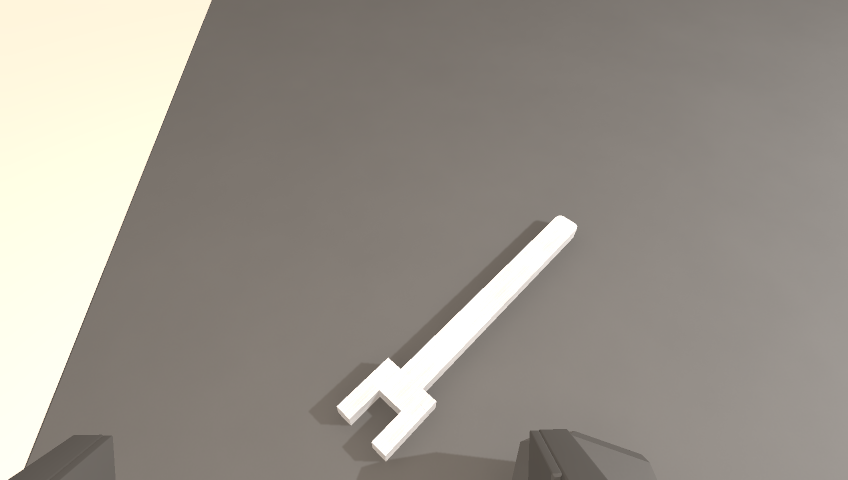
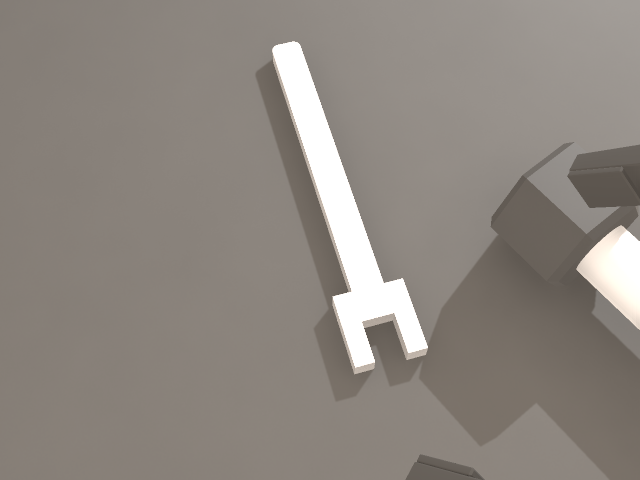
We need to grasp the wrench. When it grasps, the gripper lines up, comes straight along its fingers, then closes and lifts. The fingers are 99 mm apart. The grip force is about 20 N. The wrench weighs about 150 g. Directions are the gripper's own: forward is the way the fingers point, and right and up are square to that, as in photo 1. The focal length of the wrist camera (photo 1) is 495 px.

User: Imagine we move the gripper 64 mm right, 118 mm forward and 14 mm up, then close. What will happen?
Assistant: The fingers miss it, and close on air.

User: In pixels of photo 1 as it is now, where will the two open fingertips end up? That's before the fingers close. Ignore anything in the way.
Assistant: (395, 295) and (600, 295)

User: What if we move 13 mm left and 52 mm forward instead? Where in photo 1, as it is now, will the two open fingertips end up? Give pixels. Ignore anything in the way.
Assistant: (165, 379) and (454, 377)

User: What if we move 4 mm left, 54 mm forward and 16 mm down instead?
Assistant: (195, 420) and (477, 417)
